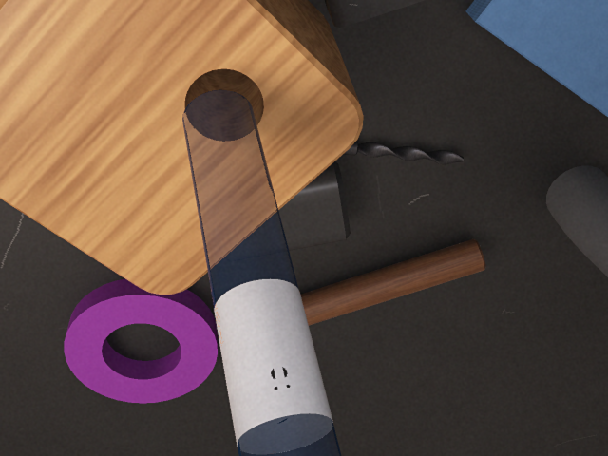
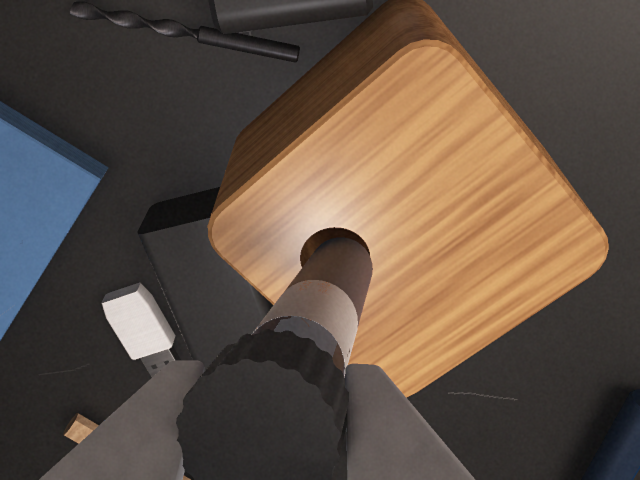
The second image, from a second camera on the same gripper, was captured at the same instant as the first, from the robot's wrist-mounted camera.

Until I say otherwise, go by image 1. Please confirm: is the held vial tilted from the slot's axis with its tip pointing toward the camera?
yes
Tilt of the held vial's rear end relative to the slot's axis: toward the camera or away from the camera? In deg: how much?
away, 18 degrees
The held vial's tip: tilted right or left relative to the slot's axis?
left
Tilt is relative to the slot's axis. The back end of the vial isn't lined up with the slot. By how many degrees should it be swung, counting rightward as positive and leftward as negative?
-8°
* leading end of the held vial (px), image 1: [217, 114]
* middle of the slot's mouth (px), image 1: [224, 106]
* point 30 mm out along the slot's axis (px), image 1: [225, 172]
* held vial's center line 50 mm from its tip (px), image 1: [257, 302]
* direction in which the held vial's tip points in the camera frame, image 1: [-0.22, -0.79, 0.58]
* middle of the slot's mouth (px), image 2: [335, 258]
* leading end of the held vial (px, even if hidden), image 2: [341, 267]
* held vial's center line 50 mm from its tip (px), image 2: [315, 321]
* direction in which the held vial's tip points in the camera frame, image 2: [0.13, -0.16, 0.98]
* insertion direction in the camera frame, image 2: [0.01, -0.47, 0.88]
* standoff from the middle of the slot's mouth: 4.4 mm
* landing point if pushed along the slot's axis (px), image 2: [341, 259]
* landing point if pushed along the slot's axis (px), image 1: [217, 105]
